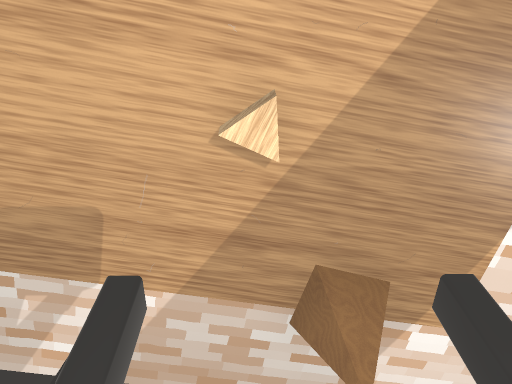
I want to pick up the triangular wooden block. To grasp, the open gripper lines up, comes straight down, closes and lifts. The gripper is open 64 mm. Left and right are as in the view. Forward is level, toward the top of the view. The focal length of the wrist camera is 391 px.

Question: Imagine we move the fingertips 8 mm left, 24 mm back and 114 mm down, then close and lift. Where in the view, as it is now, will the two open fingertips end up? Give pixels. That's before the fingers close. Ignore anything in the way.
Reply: [186, 175] and [312, 175]

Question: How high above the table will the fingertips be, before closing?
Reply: 10 mm

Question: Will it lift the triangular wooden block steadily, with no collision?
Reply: No
